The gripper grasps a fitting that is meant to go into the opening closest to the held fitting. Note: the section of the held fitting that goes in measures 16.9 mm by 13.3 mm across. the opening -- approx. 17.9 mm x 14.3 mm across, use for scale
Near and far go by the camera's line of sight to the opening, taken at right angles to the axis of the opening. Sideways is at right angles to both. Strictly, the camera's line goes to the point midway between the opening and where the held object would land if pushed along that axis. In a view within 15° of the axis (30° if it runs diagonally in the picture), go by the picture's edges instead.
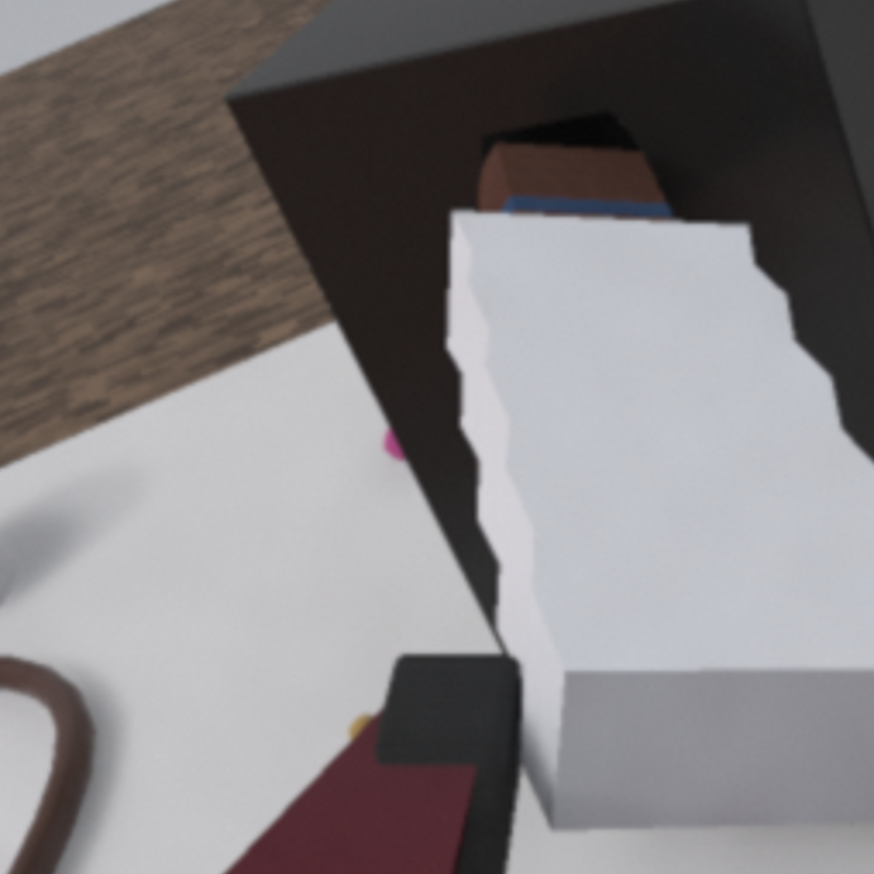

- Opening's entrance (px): (564,174)
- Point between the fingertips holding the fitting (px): (728,696)
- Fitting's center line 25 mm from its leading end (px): (601,298)
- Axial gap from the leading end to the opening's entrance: 4.3 mm
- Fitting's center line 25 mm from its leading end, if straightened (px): (454,331)
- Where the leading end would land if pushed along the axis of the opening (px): (582,174)
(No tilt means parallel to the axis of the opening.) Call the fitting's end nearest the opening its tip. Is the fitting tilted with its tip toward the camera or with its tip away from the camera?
It's tilted 26° with its tip away from the camera.
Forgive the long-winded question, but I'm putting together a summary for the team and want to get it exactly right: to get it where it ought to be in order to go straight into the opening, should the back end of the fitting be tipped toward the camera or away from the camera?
Away
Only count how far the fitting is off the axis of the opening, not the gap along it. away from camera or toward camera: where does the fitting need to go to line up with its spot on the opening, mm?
away from camera, 1.4 mm
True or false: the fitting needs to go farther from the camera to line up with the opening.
True
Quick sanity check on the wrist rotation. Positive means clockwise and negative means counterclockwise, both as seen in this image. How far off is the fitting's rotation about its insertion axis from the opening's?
26°
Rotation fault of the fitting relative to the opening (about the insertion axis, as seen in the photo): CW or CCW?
CW
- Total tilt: 31°
